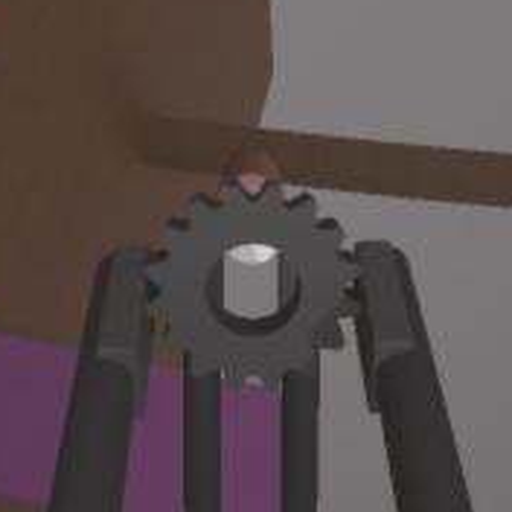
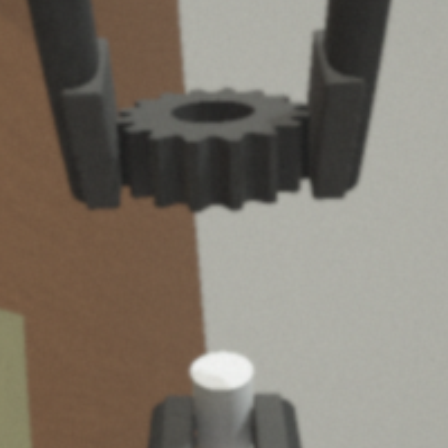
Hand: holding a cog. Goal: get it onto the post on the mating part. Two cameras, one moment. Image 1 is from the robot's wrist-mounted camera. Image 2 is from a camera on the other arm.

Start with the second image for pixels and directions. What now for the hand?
It's lined up and straight, so slide it straight on.
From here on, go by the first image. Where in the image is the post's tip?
(251, 235)
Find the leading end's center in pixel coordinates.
(252, 275)
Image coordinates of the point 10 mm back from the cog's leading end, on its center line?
(253, 287)
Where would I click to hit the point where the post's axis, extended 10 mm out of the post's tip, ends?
(252, 242)
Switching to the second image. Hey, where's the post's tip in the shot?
(221, 370)
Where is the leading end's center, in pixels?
(214, 174)
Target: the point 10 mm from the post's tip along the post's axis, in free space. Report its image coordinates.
(220, 333)
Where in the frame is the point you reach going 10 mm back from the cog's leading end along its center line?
(213, 124)
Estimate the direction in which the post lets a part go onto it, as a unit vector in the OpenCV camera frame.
[0.03, 0.92, 0.38]
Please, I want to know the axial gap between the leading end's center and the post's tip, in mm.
46 mm
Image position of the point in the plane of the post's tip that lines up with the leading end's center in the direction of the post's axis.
(221, 370)
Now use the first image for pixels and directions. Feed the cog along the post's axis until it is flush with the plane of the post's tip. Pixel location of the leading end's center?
(251, 235)
